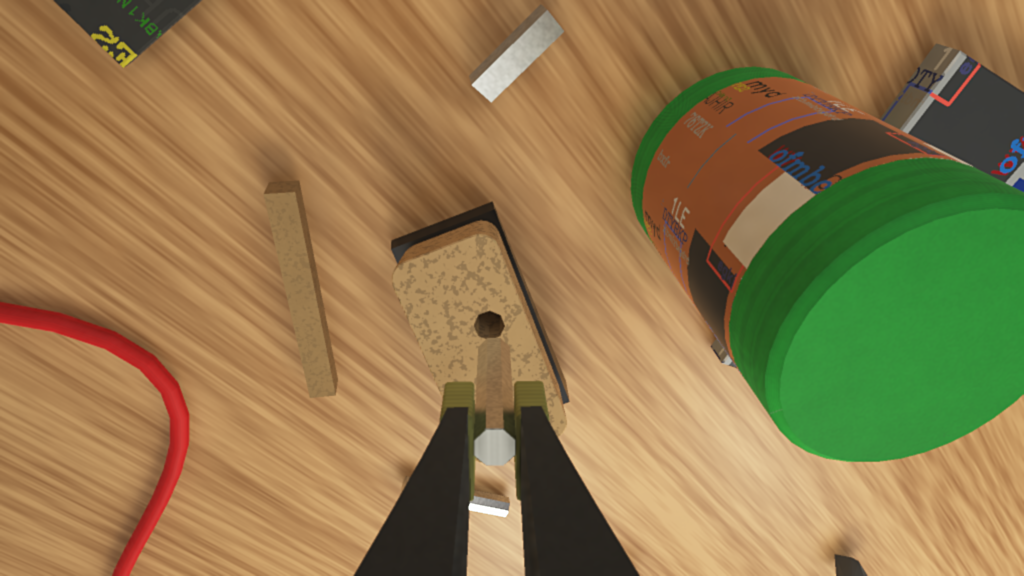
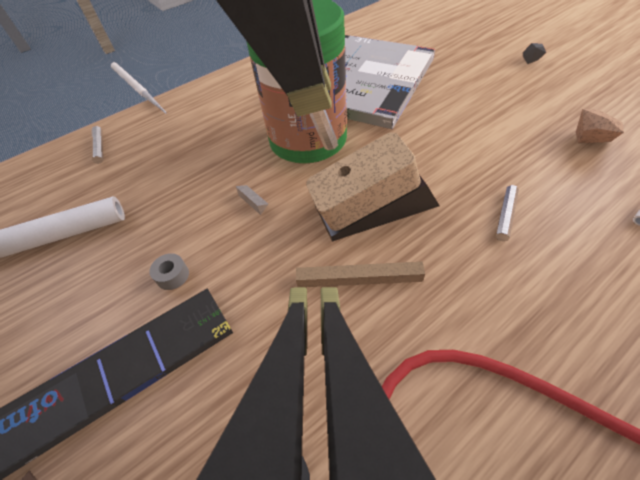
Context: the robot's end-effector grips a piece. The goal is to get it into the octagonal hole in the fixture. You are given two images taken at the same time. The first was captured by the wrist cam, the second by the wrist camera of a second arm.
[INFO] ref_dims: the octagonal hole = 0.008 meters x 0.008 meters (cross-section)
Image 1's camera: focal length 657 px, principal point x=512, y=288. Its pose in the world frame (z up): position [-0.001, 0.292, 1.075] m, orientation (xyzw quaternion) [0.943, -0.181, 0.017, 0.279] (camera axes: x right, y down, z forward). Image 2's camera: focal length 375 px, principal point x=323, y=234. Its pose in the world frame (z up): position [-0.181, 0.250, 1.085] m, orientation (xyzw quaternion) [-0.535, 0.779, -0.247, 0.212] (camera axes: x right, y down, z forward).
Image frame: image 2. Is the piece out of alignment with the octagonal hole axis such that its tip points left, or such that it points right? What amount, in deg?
2.6 deg left

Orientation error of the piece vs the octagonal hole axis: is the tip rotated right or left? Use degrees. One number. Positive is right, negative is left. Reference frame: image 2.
-2.6

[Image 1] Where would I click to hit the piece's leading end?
x=494, y=352

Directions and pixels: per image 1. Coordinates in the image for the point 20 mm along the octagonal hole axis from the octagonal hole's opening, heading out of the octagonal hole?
x=488, y=351

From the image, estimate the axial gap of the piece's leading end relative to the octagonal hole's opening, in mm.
22

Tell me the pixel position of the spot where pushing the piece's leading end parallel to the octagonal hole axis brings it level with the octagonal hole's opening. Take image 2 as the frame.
x=343, y=169

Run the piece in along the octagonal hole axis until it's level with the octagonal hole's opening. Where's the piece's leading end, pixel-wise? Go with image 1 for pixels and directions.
x=494, y=323

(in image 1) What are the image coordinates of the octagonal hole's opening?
x=489, y=325

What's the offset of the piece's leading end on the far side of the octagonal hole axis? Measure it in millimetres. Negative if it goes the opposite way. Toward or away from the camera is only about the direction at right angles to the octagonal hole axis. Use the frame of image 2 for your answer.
1

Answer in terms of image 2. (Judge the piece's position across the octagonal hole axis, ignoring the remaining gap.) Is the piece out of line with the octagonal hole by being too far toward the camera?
No

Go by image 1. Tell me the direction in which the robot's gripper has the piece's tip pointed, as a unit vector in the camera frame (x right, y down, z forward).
[-0.03, -0.30, 0.95]

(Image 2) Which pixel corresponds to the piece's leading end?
x=331, y=144

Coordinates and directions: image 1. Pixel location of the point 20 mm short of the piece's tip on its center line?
x=494, y=389

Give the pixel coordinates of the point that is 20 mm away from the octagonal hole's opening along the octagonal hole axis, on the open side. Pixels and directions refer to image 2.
x=333, y=149

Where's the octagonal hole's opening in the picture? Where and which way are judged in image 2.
x=344, y=171

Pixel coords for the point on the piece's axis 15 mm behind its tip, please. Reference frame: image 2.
x=322, y=125

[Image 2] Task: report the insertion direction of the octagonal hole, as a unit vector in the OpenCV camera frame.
[0.35, 0.49, 0.80]

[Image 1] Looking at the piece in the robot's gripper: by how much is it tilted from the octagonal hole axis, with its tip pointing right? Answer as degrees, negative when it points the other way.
-0.3
